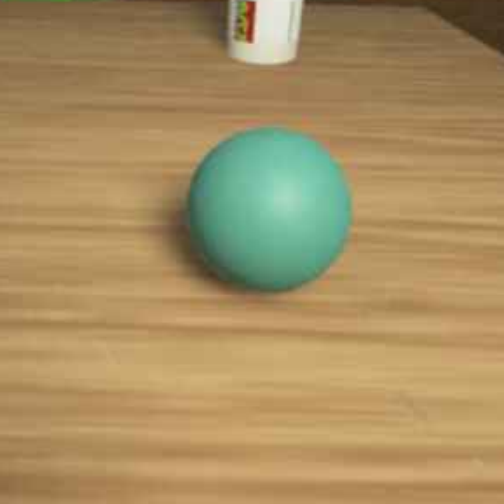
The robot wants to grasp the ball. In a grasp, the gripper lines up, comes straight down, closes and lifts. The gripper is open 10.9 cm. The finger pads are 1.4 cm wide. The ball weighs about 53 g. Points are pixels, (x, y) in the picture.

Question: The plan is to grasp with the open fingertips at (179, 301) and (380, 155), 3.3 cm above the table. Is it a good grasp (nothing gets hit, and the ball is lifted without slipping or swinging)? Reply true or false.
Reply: true
